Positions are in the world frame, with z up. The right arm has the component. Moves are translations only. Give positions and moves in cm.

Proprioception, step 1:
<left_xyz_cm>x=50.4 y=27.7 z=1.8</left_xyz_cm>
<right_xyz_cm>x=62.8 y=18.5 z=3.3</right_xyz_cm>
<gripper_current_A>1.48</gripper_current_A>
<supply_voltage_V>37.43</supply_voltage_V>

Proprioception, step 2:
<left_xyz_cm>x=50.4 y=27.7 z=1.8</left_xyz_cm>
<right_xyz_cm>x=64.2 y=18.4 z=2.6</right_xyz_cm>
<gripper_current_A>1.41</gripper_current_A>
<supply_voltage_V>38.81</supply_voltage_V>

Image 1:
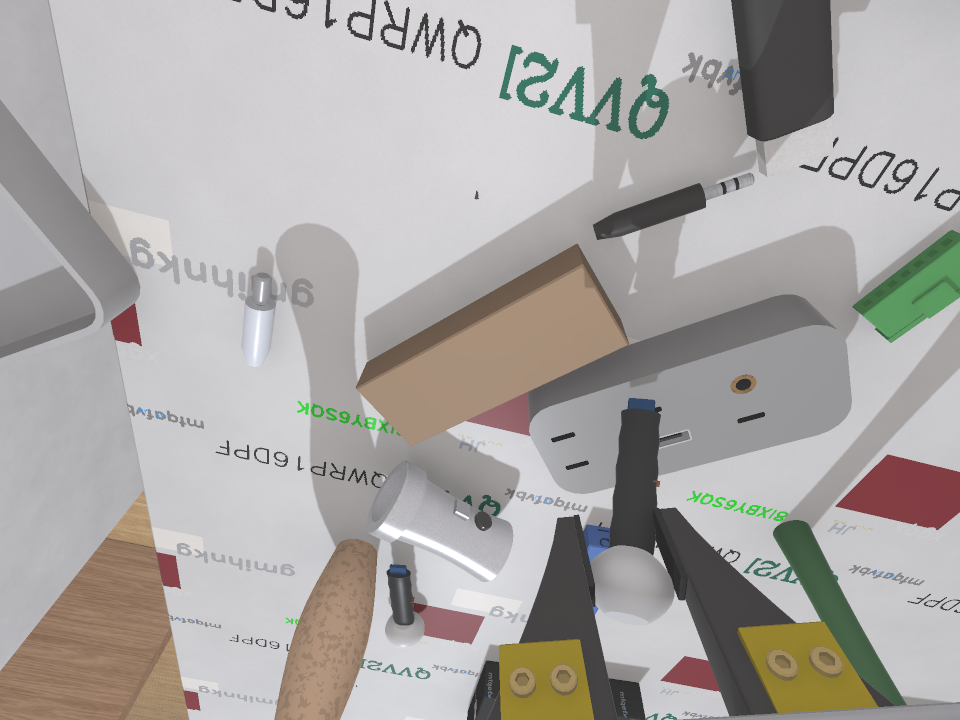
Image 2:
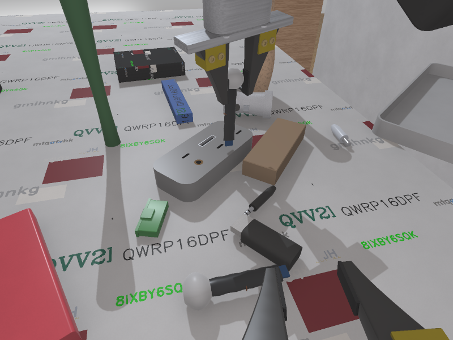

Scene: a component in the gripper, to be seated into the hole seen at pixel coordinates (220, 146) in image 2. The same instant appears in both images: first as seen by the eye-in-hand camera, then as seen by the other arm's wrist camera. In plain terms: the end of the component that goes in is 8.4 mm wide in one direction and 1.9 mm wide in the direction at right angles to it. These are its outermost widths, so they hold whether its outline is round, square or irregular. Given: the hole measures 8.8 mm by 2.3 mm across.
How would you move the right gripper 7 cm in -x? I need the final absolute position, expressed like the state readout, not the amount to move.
x=57.2 y=18.4 z=2.6
